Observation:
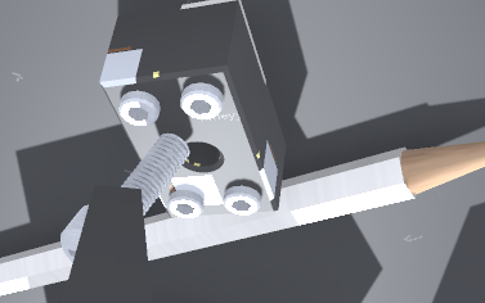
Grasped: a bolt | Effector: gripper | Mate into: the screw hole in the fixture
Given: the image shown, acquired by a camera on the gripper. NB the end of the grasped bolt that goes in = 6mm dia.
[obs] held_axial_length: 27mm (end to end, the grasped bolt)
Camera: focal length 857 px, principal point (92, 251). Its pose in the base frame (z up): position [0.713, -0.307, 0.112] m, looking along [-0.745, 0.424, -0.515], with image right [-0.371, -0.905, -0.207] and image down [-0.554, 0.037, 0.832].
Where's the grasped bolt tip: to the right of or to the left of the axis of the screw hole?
Left

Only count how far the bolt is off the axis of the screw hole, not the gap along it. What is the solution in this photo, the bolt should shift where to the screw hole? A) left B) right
B

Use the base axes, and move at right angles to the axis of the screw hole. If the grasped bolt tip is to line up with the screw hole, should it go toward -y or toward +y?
-y

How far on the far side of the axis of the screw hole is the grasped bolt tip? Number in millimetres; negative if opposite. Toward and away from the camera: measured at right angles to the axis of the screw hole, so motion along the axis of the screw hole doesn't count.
-3.3

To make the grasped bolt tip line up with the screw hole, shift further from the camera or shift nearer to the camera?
Further

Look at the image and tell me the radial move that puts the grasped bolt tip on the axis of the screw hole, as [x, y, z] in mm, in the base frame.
[-4.8, -2.8, 0.0]

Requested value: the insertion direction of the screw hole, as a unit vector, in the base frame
[0.00, 0.00, -1.00]

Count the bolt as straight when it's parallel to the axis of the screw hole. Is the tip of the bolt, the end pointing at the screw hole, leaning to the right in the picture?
Yes

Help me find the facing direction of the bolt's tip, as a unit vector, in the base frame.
[-0.15, -0.33, -0.93]

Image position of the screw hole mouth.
(199, 157)

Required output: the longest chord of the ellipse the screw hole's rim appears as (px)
40 px

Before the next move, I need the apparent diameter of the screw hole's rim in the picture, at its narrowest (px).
25 px

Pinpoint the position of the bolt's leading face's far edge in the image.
(173, 156)

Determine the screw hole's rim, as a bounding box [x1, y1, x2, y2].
[180, 144, 219, 169]

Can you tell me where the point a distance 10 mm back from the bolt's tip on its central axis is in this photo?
(144, 185)

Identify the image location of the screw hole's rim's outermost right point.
(219, 161)

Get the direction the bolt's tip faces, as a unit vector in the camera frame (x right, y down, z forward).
[0.54, -0.71, 0.46]

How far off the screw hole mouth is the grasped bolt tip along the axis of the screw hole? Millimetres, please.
1.1 mm

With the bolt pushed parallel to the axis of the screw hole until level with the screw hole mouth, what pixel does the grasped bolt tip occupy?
(176, 140)
